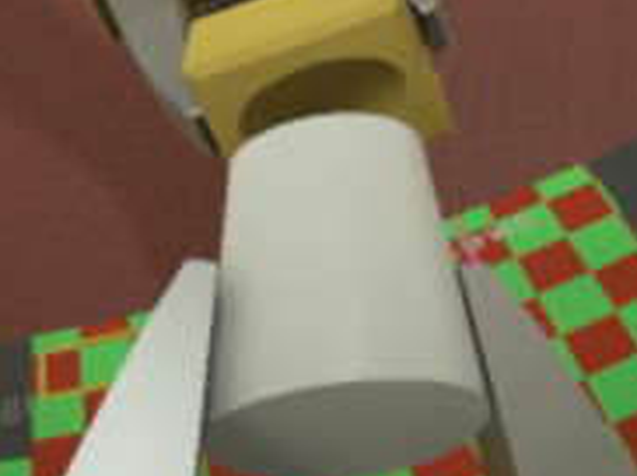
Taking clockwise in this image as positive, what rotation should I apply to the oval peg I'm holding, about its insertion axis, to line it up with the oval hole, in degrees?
-12°
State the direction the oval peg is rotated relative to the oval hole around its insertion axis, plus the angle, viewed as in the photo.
clockwise, 12°
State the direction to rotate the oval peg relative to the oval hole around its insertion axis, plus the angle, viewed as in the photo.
counterclockwise, 12°
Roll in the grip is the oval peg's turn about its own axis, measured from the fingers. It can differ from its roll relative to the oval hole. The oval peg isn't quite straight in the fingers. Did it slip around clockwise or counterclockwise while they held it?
It slipped around counterclockwise, 13 degrees.
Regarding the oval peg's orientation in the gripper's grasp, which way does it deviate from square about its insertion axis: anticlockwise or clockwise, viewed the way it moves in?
Anticlockwise
